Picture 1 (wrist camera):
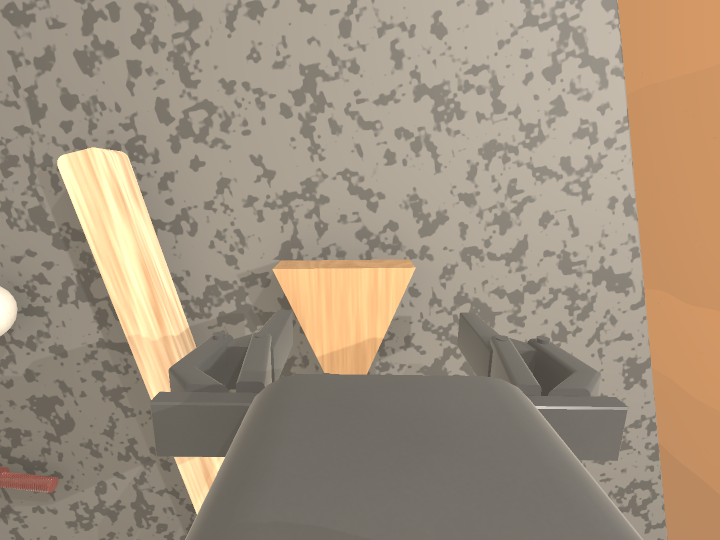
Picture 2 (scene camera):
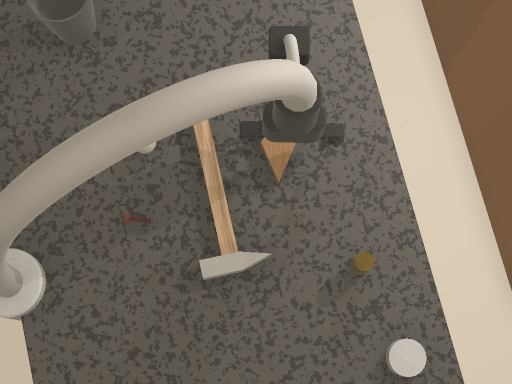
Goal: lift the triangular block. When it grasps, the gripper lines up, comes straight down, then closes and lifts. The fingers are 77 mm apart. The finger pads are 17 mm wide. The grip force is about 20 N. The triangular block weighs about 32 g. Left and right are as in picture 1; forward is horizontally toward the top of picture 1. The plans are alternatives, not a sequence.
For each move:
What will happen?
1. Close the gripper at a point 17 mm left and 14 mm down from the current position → It's held firmly, and lifts cleanly.
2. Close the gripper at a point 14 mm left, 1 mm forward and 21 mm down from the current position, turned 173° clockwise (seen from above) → It's held firmly, and lifts cleanly.
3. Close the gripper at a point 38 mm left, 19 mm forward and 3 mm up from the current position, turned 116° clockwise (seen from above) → The fingers miss it, and close on air.
